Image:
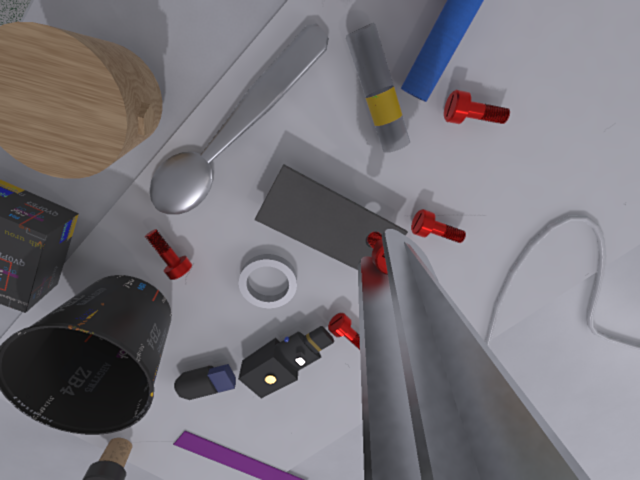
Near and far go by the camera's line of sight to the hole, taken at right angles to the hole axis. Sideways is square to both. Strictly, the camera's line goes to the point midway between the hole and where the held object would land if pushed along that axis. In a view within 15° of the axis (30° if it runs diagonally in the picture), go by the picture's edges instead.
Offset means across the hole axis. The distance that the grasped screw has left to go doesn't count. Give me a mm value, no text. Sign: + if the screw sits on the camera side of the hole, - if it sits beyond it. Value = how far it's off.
8
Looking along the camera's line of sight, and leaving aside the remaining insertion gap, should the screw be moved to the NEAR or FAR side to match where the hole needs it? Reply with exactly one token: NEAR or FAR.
FAR
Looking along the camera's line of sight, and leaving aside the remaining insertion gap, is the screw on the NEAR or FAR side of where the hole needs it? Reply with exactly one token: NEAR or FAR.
NEAR
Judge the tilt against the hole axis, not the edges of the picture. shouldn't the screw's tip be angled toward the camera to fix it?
yes
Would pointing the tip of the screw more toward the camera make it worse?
No
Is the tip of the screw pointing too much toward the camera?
No
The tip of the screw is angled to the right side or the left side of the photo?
It is angled to the left side.
